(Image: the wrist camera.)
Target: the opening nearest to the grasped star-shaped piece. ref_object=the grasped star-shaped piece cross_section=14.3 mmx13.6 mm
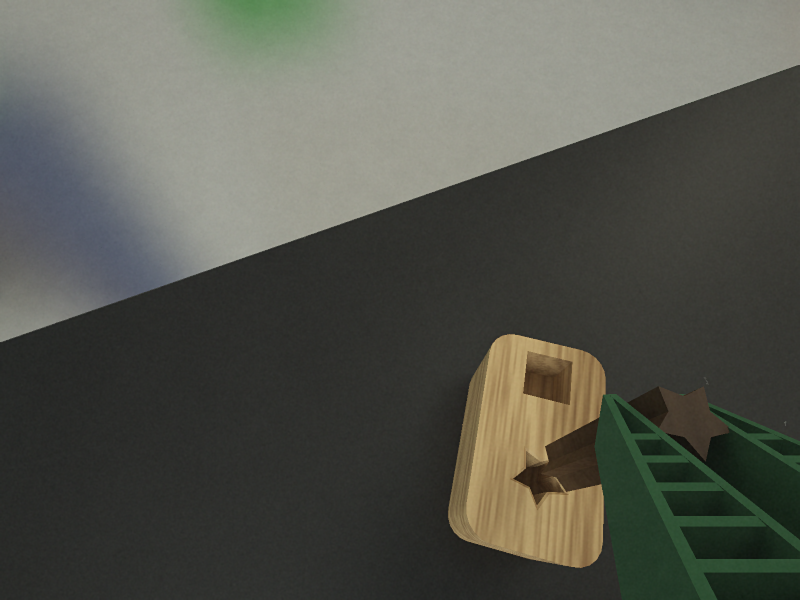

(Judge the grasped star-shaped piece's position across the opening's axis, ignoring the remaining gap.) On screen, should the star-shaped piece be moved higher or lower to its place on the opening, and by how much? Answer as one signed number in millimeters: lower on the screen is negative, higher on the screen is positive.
-1 mm

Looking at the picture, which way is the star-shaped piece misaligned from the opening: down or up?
Up

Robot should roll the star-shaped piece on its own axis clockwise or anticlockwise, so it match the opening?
clockwise

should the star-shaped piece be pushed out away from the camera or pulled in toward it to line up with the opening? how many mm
pulled in toward the camera, 4 mm

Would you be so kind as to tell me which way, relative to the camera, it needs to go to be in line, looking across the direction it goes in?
Toward the camera

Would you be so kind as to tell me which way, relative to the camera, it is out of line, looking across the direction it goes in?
Away from the camera
